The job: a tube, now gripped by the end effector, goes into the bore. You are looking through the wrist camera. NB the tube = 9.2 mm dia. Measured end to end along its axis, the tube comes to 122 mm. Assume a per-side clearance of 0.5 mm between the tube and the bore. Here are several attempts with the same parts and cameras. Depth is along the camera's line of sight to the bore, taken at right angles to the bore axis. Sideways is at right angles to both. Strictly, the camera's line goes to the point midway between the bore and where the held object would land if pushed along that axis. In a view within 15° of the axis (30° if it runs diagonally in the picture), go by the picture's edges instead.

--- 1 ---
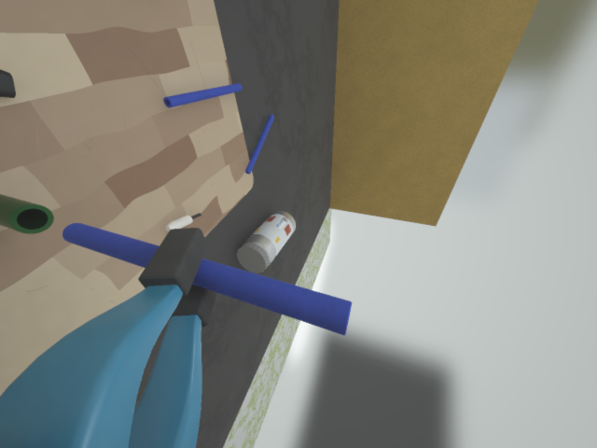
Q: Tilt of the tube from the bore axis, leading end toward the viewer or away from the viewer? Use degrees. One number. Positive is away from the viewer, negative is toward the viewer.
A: 0

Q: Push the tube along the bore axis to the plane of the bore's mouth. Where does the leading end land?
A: [37, 220]

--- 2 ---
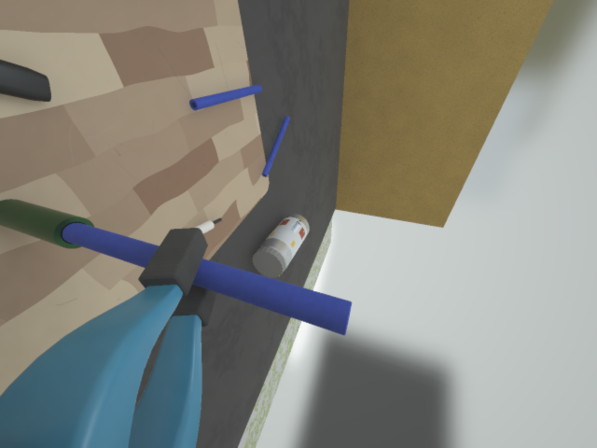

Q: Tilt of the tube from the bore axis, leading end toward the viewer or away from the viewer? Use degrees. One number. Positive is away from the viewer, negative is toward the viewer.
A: 0

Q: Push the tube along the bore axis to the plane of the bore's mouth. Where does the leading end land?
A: [75, 232]
